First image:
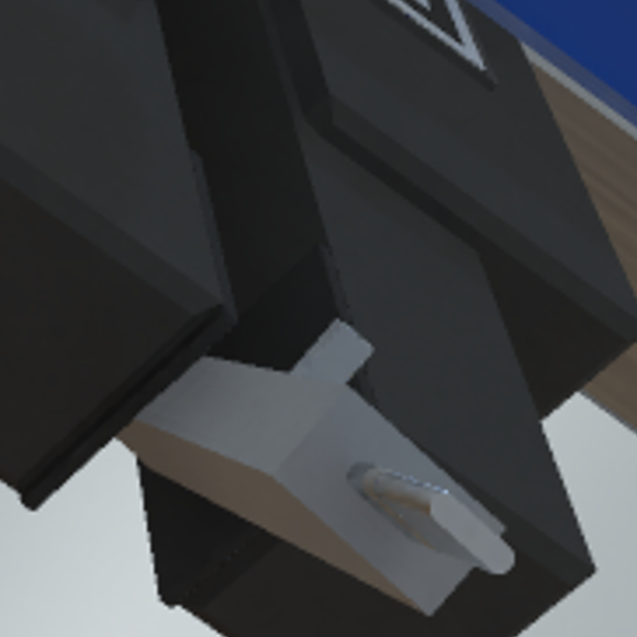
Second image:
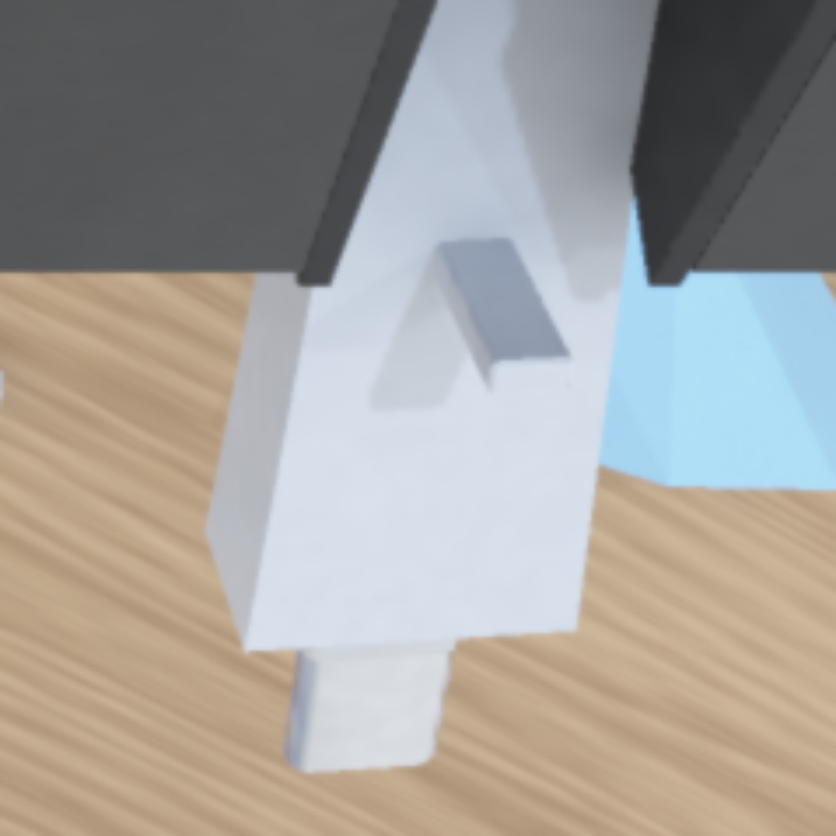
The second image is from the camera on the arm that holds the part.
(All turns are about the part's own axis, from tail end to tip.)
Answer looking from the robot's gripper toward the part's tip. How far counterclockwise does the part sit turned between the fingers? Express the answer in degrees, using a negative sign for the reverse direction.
6
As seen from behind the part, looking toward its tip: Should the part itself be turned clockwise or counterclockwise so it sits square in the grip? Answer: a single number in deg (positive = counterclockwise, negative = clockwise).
-6
